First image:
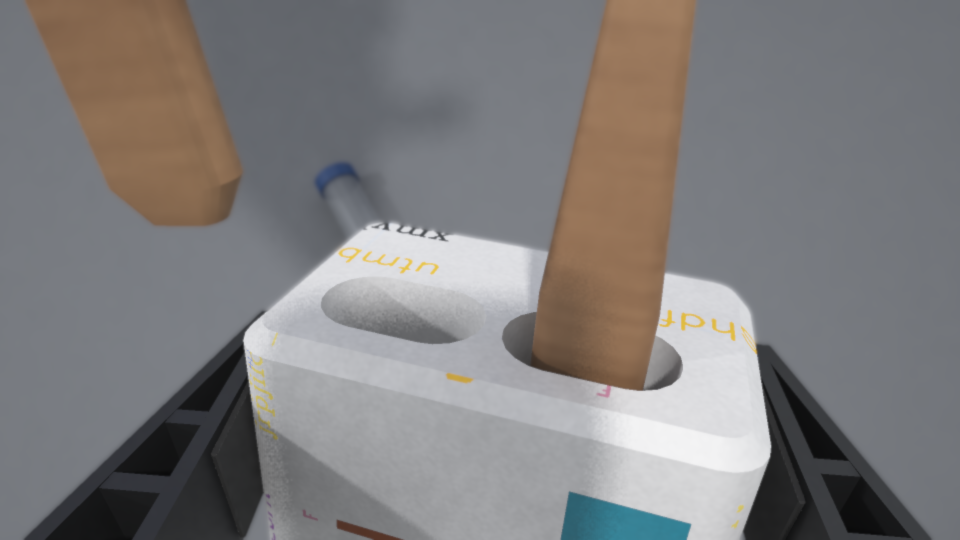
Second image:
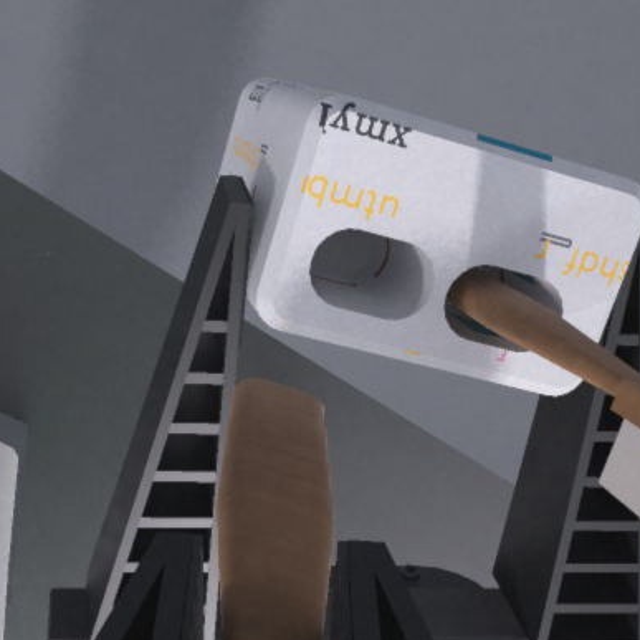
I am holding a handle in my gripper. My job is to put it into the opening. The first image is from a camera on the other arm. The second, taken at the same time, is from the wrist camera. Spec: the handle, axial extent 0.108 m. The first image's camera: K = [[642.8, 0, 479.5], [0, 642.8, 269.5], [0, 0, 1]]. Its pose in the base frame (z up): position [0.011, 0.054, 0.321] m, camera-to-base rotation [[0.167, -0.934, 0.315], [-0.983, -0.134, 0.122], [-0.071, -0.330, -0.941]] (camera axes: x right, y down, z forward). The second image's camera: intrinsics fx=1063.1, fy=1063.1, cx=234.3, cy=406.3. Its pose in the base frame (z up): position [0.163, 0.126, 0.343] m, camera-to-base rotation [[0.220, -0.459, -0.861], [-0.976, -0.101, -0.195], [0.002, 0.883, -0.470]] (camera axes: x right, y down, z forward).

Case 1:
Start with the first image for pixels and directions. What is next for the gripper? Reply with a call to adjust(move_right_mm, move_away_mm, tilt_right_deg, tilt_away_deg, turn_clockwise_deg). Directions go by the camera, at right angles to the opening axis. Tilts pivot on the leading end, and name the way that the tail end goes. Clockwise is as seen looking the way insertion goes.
adjust(21.5, 8.4, 11, -2, -1)

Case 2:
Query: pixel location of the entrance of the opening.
(403, 307)

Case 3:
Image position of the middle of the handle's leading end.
(191, 218)

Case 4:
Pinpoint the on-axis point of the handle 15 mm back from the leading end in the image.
(127, 55)

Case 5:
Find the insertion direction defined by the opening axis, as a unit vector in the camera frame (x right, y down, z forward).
[-0.06, 0.88, 0.47]

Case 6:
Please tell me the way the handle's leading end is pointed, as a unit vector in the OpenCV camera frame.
[0.14, 0.87, 0.48]

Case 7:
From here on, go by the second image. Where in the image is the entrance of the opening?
(372, 275)

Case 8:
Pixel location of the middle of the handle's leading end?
(278, 394)

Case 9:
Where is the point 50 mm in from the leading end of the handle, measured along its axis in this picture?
(274, 557)

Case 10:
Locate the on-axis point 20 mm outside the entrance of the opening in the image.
(410, 304)

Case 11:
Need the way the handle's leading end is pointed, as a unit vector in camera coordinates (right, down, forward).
[0.05, -0.35, 0.94]

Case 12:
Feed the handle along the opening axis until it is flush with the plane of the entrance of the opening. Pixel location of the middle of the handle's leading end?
(258, 361)

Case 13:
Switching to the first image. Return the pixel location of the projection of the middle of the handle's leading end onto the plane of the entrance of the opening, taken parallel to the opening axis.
(214, 364)

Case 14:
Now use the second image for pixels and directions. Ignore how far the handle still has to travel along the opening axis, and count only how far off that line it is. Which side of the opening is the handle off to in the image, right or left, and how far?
Left, 18.5 mm

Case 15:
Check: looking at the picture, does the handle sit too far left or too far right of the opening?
Too far left

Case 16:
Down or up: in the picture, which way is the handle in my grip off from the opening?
down

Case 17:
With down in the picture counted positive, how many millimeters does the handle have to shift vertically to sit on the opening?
-13.7 mm
